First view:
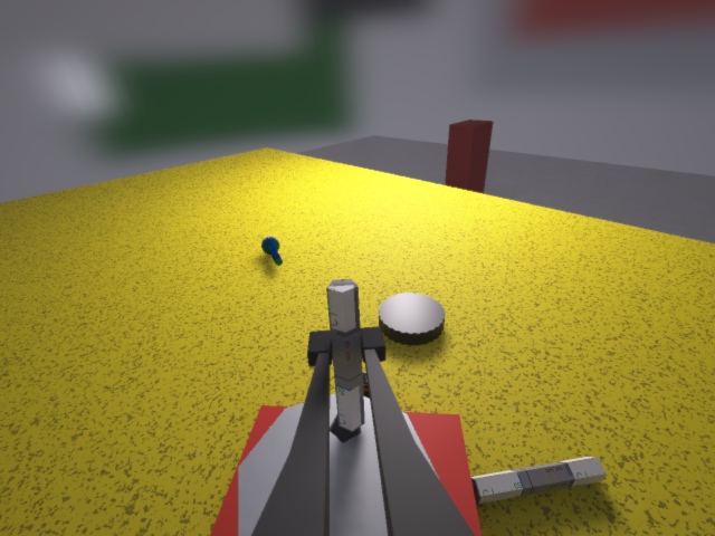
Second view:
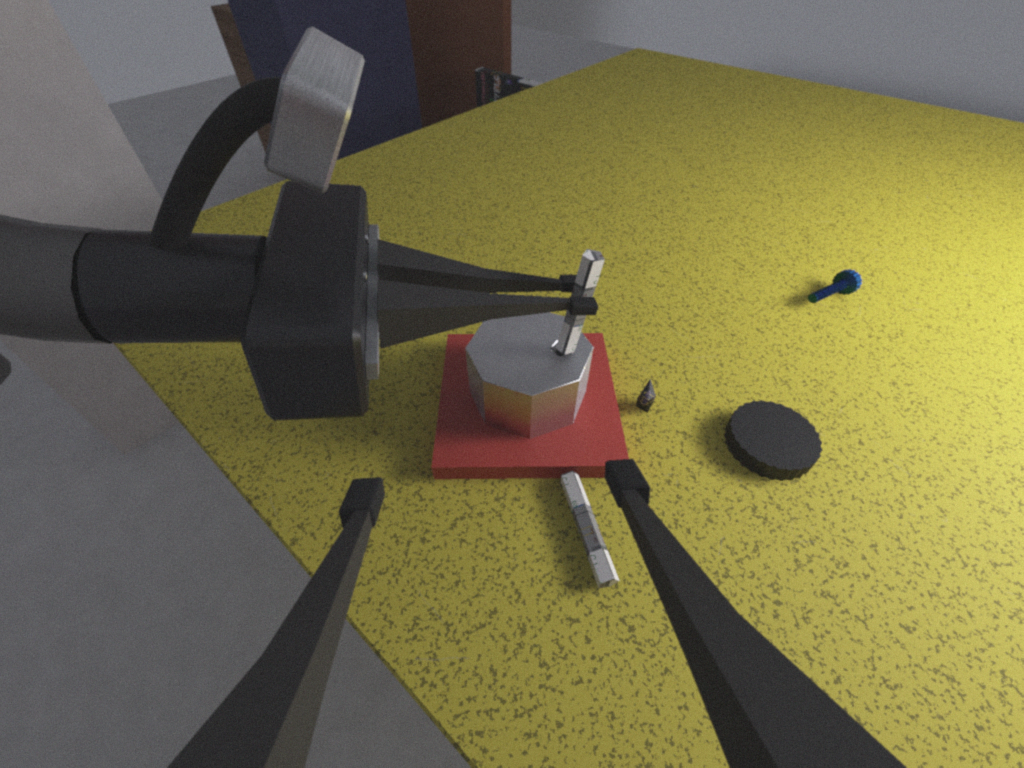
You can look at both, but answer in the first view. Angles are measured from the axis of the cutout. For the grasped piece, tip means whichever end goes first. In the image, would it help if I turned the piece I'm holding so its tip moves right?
Yes
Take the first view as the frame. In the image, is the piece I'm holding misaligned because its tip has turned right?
No
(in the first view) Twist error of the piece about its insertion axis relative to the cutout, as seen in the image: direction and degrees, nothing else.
counterclockwise 10°
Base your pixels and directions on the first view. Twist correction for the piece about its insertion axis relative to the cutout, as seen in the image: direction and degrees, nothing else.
clockwise 10°
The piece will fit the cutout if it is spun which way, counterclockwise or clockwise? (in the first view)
clockwise
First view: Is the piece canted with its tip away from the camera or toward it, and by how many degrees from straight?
Tip toward the camera, 8°
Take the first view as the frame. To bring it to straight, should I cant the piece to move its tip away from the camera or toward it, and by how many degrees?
Tip away from the camera, 8°
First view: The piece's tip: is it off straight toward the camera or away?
Toward, by 8°.
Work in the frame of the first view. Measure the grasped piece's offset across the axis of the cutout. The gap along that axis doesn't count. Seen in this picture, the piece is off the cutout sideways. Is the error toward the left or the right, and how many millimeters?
Toward the right, 3 mm
